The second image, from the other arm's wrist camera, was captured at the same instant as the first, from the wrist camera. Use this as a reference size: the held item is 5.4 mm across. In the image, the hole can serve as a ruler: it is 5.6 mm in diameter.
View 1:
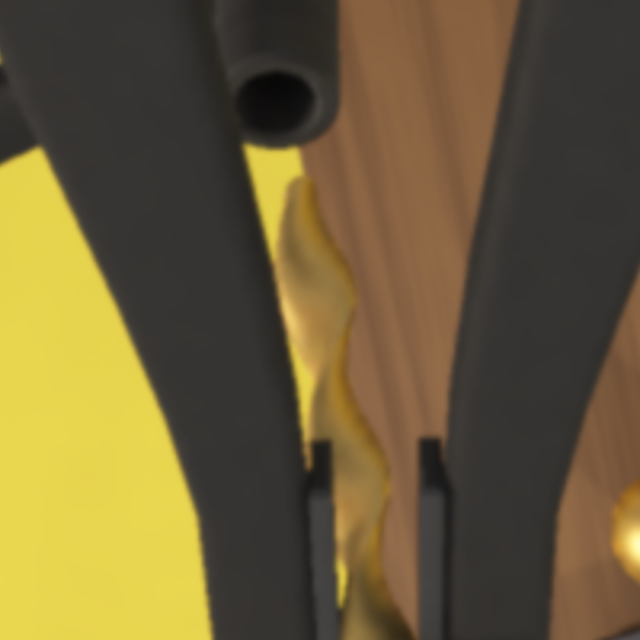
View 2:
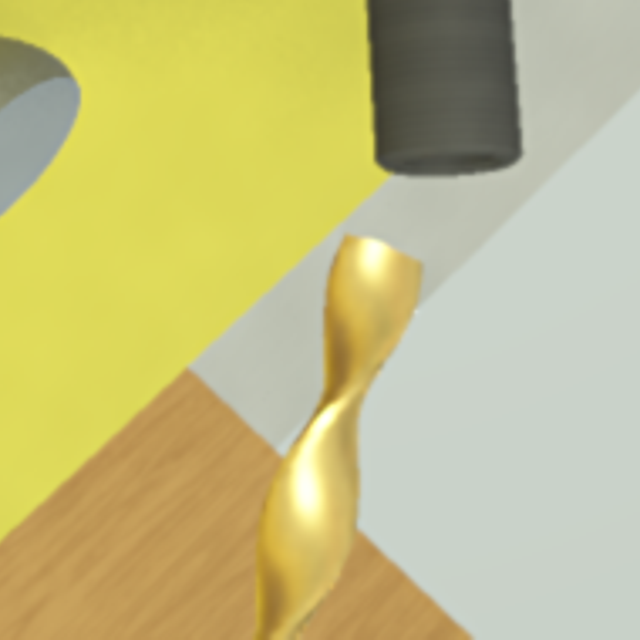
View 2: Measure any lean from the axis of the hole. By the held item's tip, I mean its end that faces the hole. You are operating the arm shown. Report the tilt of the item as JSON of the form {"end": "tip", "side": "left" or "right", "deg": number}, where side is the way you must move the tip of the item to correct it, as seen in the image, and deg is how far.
{"end": "tip", "side": "left", "deg": 19}
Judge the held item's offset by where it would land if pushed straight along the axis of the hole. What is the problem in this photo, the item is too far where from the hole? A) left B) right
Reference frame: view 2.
A
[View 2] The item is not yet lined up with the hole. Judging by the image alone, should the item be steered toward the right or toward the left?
Toward the right
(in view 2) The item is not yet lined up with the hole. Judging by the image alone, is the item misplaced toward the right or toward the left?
Toward the left
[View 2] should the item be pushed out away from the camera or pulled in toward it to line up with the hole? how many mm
pushed out away from the camera, 0.7 mm
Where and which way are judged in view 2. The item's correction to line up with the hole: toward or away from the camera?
Away
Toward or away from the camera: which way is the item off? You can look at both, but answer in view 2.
Toward the camera
